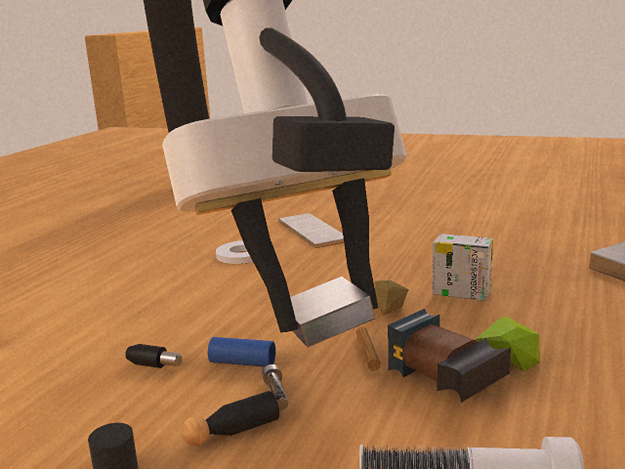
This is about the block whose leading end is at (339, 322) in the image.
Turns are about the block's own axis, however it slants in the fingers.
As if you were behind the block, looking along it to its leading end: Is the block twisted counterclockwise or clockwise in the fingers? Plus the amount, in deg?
9° clockwise
